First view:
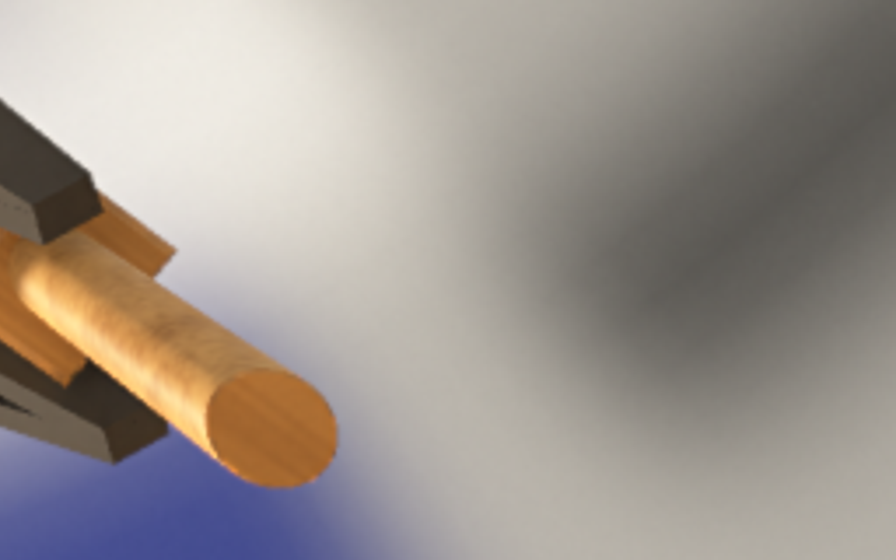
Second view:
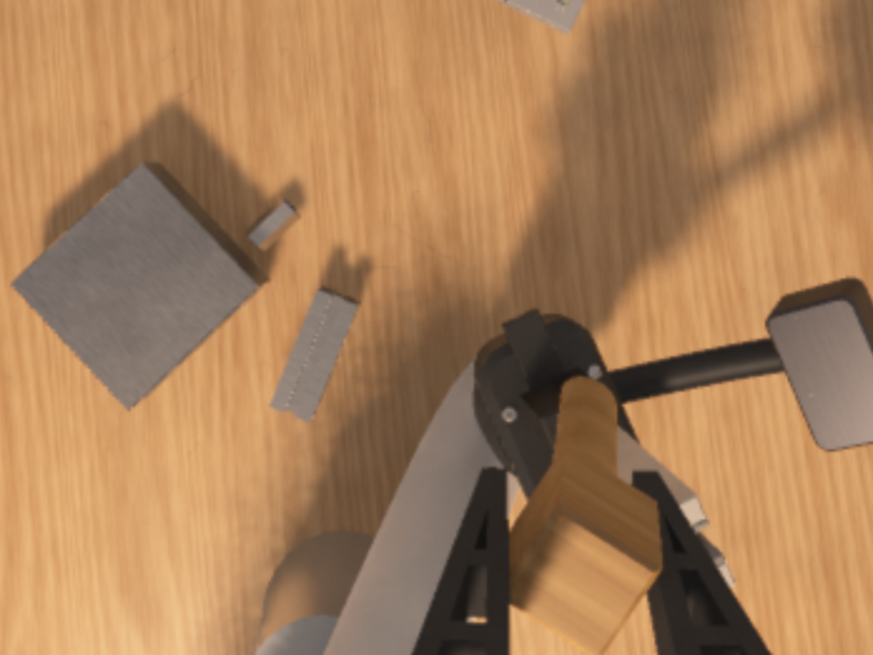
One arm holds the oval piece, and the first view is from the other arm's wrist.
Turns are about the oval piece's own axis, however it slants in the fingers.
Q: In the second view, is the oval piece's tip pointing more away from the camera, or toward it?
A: away

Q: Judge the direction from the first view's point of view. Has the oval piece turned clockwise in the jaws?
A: no

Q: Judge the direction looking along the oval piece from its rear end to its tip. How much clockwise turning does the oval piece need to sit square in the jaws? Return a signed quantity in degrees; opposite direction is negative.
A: -30
